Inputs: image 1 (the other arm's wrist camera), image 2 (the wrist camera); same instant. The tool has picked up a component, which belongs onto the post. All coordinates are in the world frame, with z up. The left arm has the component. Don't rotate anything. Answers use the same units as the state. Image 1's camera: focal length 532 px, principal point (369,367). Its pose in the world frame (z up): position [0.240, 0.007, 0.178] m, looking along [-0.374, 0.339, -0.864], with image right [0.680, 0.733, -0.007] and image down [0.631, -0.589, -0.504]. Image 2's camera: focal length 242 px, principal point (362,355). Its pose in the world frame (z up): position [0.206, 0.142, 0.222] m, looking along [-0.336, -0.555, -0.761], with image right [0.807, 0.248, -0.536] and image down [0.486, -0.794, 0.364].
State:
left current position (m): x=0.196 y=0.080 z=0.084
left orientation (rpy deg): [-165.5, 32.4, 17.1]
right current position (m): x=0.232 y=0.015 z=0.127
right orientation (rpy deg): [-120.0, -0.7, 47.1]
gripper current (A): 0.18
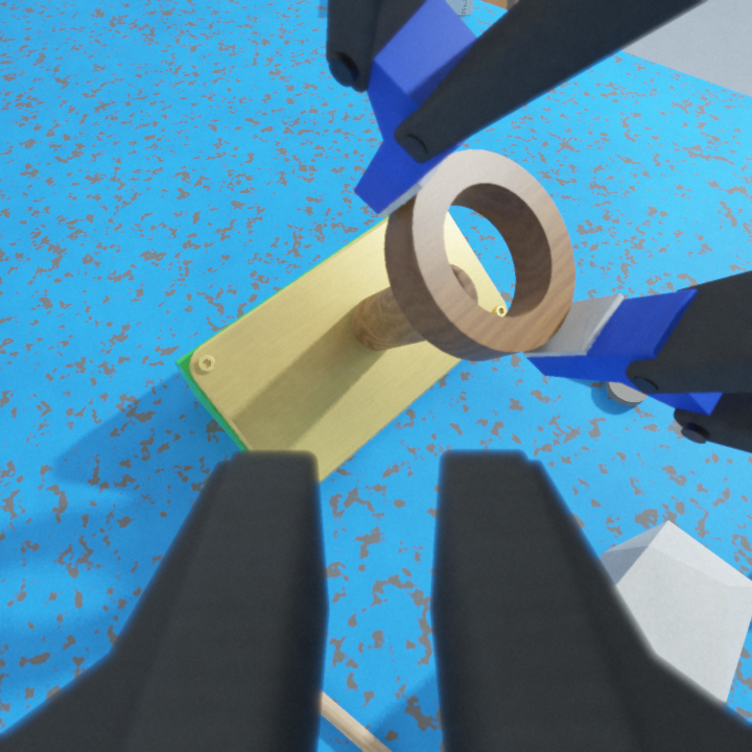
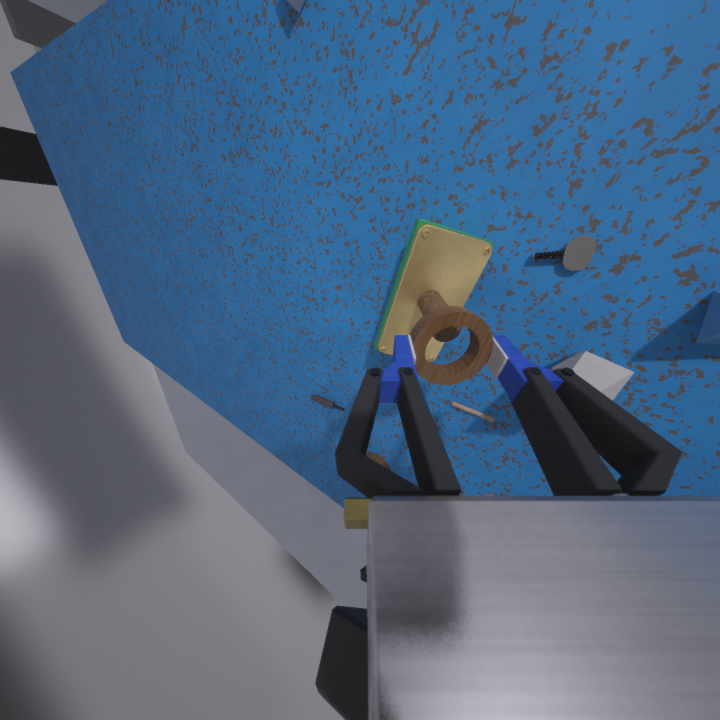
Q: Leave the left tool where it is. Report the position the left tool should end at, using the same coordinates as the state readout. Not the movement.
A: x=0.196 y=0.080 z=0.084

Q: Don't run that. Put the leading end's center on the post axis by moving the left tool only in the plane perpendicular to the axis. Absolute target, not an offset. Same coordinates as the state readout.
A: x=0.201 y=0.081 z=0.081
